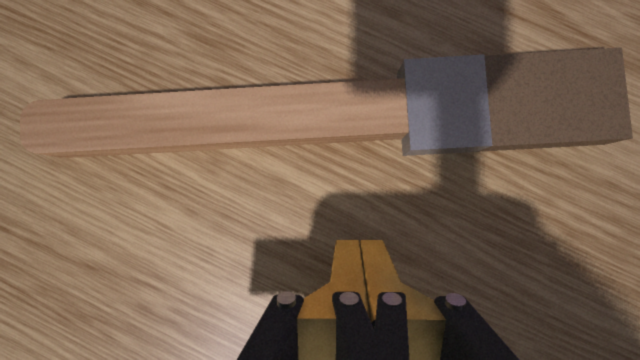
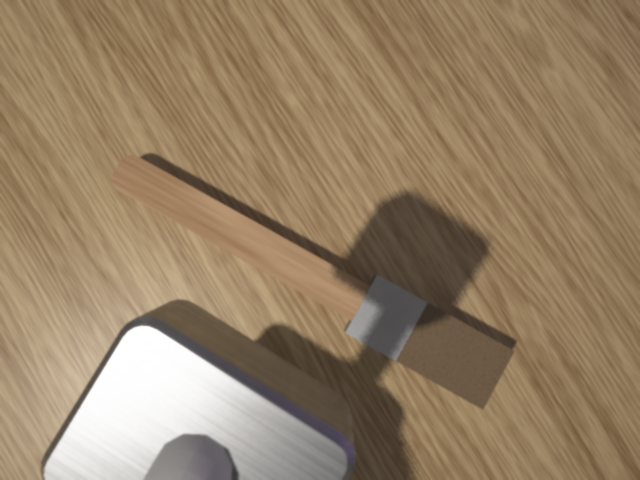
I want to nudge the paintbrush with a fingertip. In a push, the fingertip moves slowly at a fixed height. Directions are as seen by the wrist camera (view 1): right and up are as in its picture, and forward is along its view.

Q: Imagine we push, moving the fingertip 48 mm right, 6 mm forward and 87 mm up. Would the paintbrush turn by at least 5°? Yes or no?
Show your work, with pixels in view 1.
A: The push goes from (358, 264) to (496, 10).
In view 1, it goes mostly up.
The center of mass is at (356, 112).
The push's line passes right of the center of mass.
Pushing up, right of the center of mass, turns it counterclockwise.
Answer: Yes
